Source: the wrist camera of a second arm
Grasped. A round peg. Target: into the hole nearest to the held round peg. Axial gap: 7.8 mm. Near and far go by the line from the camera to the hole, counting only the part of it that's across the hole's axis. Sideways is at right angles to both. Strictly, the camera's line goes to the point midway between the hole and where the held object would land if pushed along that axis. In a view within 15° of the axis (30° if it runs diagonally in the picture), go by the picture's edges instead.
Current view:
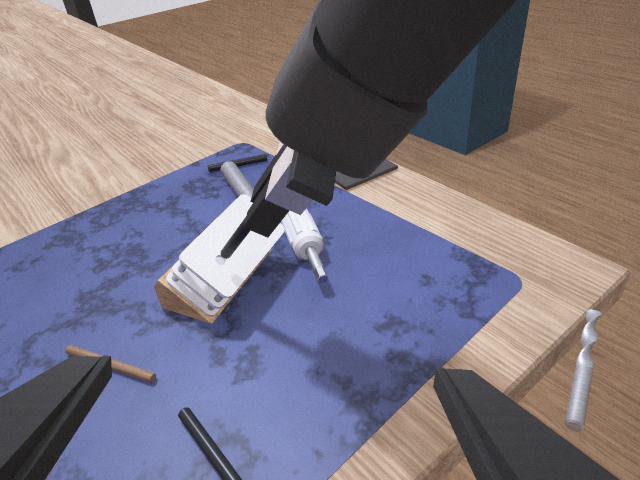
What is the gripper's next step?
It's lined up and straight, so slide it straight in.
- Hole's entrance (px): (220, 260)
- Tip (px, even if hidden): (225, 254)
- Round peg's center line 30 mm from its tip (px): (243, 230)
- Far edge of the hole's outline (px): (223, 256)
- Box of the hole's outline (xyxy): [215, 254, 226, 265]
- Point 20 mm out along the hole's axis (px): (232, 245)
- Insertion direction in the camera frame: [-0.49, 0.51, 0.70]
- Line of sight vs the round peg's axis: 37°
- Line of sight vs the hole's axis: 36°
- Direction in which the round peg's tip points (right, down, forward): [-0.49, 0.51, 0.70]
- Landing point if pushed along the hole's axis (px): (220, 260)
